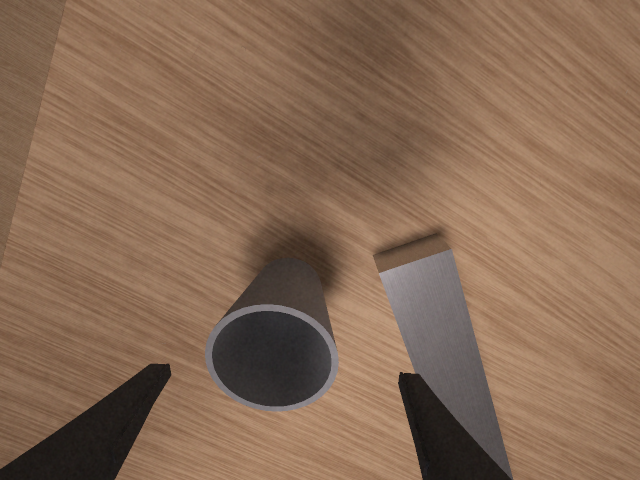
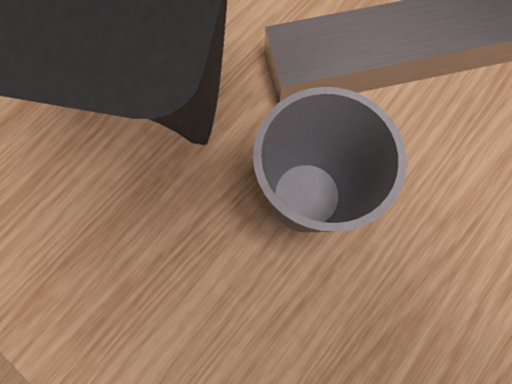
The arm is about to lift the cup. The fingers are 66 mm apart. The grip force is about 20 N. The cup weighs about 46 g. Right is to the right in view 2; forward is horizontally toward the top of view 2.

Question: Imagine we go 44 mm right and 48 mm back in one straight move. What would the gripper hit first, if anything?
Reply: Nothing
